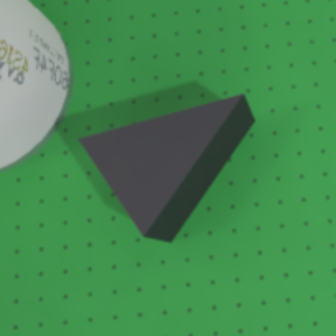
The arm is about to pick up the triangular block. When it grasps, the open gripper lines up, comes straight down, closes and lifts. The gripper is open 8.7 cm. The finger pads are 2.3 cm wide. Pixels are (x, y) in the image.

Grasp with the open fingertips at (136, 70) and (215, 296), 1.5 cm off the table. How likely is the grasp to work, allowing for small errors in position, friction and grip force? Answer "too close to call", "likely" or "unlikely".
likely
